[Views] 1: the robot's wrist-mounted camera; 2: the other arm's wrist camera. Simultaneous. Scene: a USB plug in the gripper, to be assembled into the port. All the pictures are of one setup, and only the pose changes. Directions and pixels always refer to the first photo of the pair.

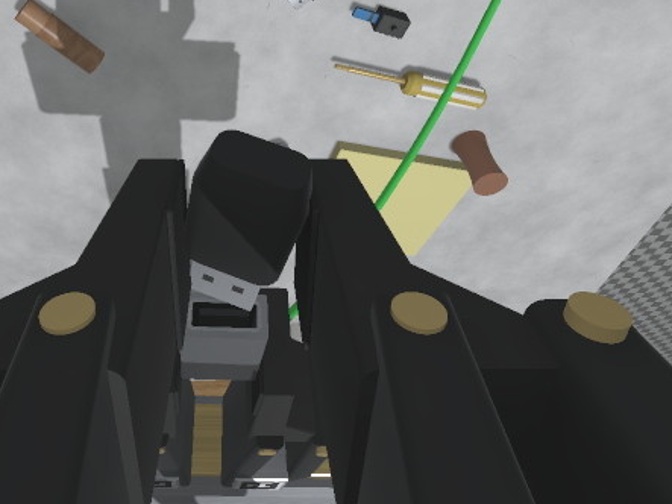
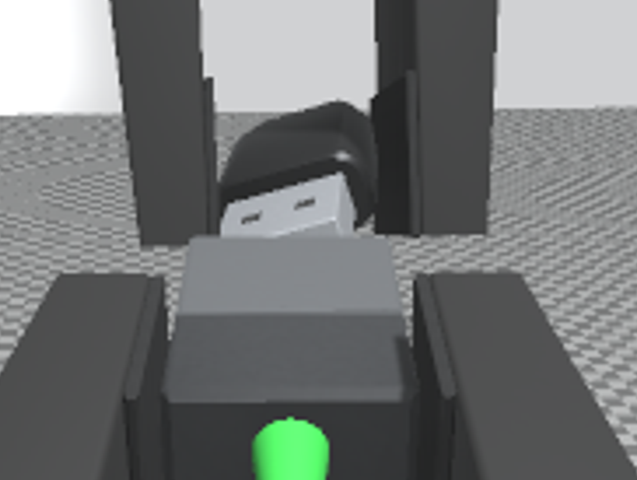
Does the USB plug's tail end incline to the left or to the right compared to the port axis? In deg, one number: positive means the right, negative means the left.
5
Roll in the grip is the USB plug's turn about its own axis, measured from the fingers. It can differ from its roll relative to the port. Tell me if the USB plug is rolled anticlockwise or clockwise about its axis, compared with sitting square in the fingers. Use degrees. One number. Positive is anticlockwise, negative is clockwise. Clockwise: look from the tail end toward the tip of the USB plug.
-18
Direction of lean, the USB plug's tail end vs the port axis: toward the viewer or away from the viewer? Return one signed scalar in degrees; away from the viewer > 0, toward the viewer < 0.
2
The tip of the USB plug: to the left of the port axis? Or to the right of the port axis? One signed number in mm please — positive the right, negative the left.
-1.0
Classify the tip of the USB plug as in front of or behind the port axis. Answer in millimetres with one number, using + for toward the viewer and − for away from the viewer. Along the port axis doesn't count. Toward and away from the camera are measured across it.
-1.1
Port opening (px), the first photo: x=224, y=315
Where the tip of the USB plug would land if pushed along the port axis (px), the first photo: x=220, y=308

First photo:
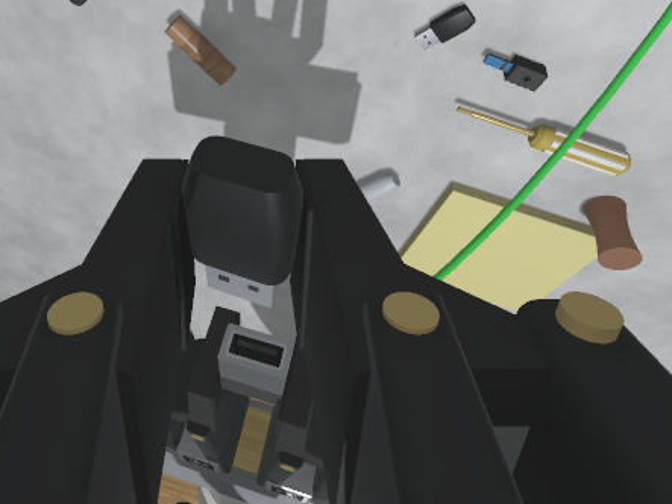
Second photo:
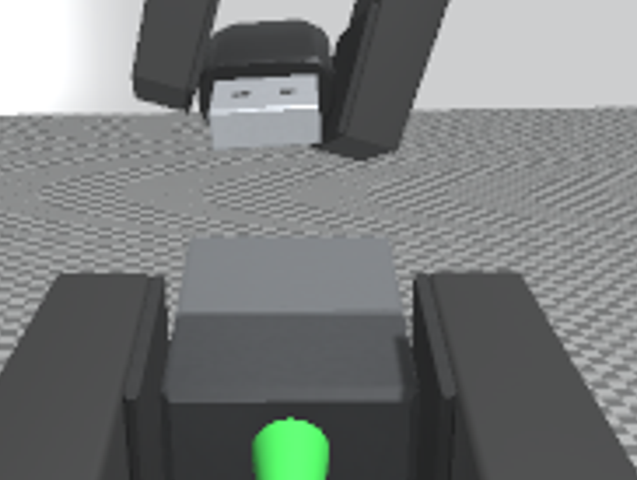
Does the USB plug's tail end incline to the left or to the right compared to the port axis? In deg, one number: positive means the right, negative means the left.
0
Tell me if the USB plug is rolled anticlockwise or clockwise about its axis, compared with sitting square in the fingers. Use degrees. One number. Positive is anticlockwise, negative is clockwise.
-20
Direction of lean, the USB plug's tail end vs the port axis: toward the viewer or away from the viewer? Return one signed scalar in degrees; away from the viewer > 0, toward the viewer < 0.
0
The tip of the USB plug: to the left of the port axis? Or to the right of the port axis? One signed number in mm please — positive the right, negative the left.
-3.0
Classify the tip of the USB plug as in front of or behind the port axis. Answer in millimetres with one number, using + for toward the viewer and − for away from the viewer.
1.1
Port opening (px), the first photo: x=256, y=350
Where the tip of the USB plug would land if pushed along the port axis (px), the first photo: x=243, y=354

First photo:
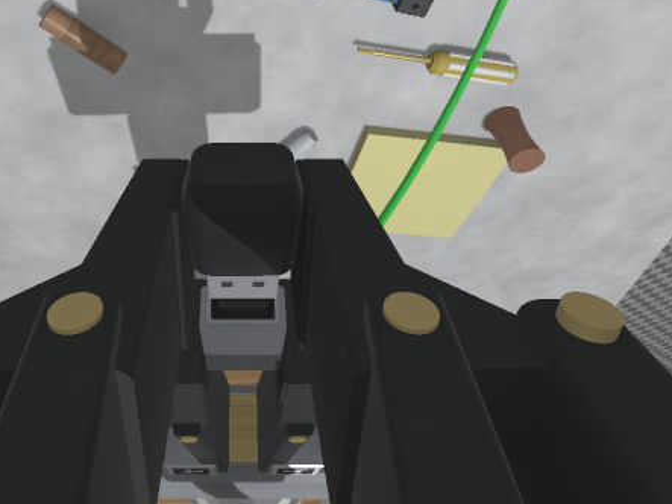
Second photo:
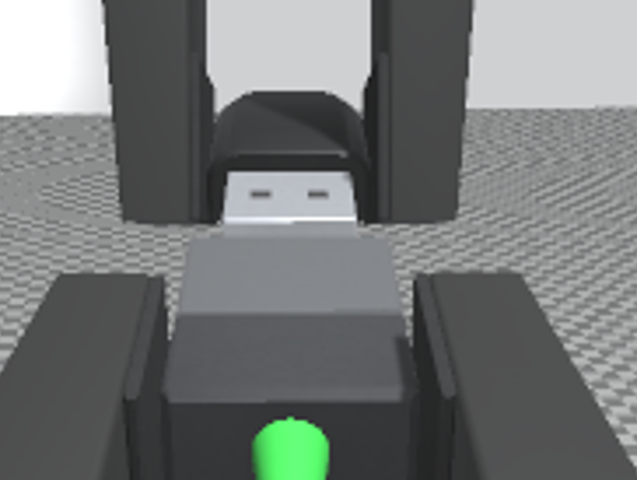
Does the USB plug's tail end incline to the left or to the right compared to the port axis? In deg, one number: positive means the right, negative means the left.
0
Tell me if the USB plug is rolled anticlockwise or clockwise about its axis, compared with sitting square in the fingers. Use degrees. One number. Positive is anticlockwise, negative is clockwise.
0
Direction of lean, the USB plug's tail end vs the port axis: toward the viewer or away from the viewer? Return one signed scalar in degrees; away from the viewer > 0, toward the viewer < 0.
0
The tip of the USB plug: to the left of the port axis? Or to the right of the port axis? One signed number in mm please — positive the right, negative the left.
0.0
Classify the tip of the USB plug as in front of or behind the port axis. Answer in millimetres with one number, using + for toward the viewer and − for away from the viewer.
0.0
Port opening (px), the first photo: x=242, y=307
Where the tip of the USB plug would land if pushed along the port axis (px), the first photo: x=242, y=307

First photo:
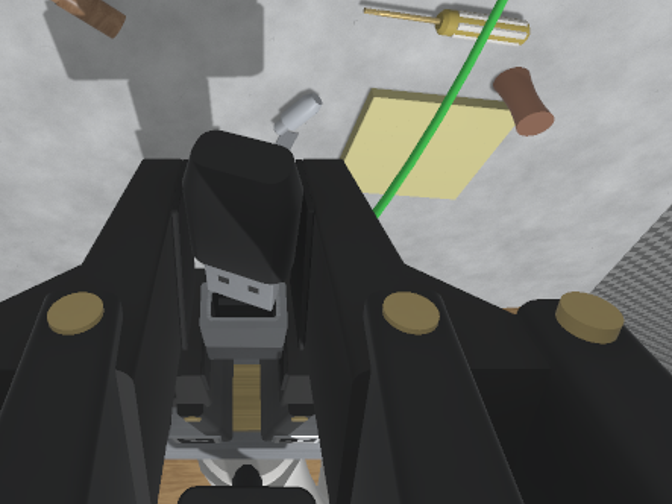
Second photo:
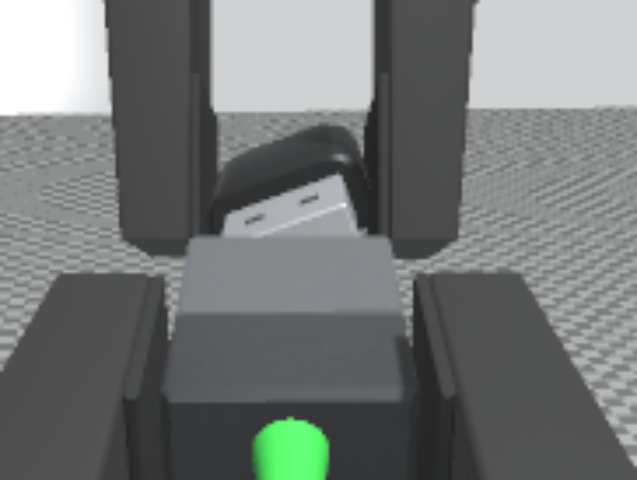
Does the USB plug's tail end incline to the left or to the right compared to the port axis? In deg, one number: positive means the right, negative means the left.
1
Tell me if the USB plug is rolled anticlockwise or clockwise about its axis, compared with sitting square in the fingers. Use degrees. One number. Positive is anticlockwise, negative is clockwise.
-20
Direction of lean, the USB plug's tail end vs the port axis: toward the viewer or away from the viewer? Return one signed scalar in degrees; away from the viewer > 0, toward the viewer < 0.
8
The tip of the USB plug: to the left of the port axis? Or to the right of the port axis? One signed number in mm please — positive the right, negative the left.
0.0
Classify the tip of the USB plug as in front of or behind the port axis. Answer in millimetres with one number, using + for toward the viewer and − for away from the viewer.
-0.1
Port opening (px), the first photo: x=243, y=304
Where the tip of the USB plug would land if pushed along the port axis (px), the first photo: x=243, y=304

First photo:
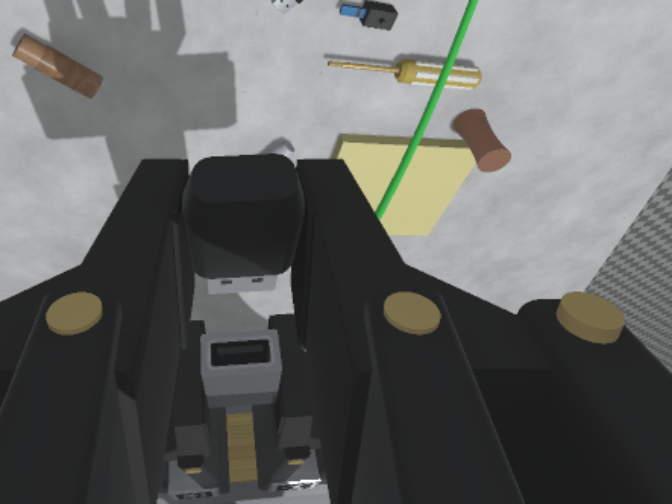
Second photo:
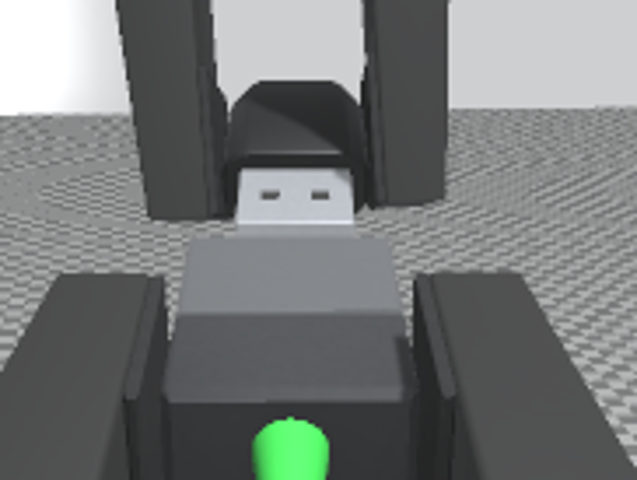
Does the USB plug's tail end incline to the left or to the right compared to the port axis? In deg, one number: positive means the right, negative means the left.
1
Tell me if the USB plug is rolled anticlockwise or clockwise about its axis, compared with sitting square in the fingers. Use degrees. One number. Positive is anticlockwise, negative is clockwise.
4
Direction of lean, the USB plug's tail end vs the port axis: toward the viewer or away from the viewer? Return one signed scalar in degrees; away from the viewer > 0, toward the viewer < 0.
-5
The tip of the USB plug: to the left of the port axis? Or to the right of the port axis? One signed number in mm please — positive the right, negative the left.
0.2
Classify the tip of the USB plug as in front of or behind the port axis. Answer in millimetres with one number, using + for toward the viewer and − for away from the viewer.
-5.5
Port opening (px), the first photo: x=240, y=352
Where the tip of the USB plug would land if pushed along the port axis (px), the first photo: x=241, y=326
